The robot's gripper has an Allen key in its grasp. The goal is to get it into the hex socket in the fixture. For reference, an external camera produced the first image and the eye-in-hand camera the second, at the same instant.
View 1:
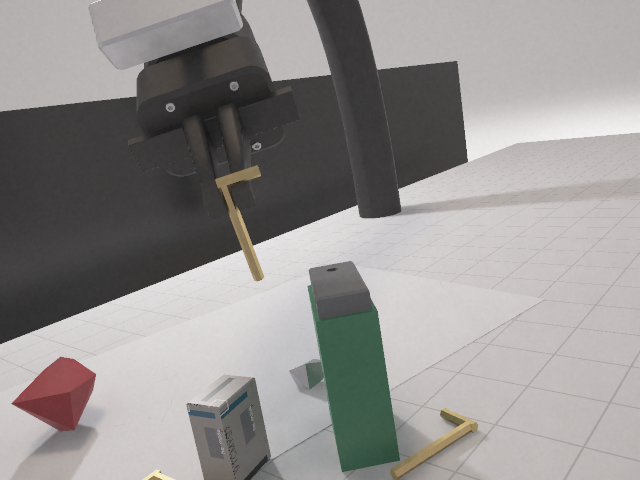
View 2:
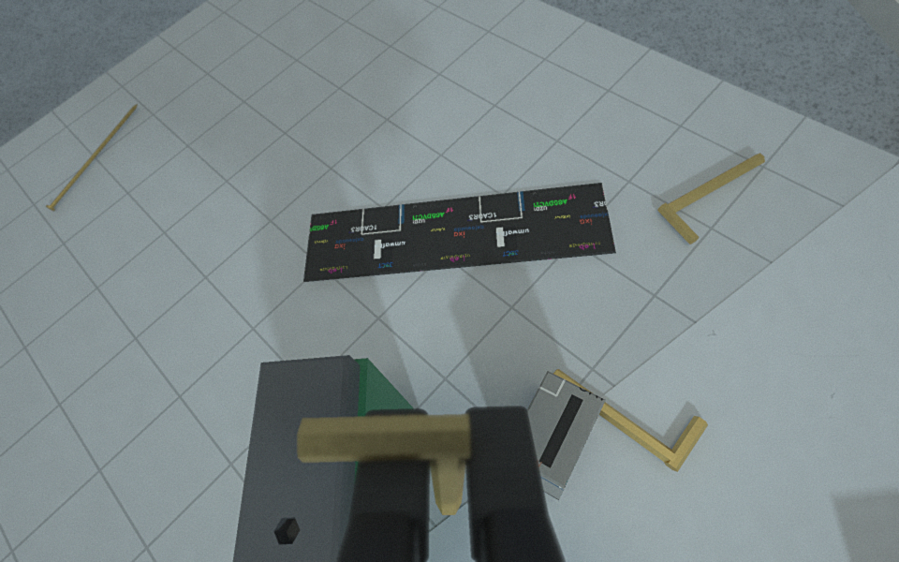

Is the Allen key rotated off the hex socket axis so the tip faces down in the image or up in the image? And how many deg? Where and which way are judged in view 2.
down, 5.9°
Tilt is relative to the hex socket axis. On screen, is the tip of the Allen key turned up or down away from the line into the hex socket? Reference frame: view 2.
down
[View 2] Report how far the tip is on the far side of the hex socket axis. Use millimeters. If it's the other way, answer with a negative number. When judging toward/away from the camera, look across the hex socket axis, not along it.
-33.6
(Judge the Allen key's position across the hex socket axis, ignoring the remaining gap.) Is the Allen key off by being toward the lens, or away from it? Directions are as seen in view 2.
Toward the lens, 33.6 mm.
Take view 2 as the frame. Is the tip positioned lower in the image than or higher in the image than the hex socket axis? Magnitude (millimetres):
higher, 9.8 mm
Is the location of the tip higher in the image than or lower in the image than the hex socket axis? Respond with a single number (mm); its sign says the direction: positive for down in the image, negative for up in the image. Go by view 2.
-9.8
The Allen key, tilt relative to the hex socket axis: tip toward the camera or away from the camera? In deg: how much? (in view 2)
away, 7.9°
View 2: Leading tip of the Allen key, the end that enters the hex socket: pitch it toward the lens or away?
Toward the lens
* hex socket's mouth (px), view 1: (331, 269)
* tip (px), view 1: (259, 279)
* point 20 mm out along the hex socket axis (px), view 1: (325, 229)
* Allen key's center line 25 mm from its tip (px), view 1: (241, 231)
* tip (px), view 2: (448, 503)
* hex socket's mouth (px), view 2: (286, 530)
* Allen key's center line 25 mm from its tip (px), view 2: (448, 477)
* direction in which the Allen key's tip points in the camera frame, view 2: [0.00, 0.53, 0.85]
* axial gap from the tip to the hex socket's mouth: 2.8 mm
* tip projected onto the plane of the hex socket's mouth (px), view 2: (450, 504)
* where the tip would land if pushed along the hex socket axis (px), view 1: (260, 285)
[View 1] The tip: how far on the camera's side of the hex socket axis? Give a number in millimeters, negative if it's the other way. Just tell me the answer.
3.6
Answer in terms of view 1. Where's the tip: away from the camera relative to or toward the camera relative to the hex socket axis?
toward
